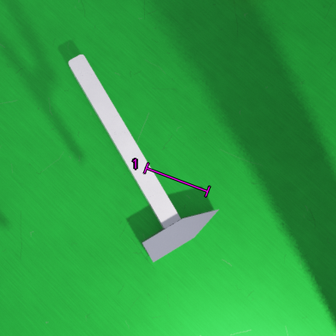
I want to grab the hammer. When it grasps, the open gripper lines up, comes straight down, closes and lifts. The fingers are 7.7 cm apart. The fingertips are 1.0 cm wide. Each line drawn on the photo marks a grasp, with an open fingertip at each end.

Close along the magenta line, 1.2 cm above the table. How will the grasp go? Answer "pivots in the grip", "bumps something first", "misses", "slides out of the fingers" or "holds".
bumps something first
